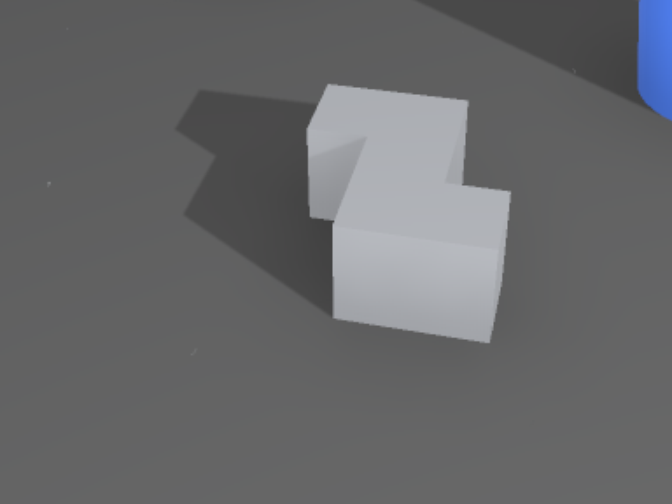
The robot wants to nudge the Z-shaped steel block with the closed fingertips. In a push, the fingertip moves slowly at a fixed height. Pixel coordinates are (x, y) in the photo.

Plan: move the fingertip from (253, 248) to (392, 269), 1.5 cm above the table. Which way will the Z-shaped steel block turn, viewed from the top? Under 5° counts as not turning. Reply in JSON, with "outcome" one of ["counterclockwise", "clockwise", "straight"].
{"outcome": "counterclockwise"}

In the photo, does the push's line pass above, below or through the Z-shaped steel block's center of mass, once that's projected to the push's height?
Below it
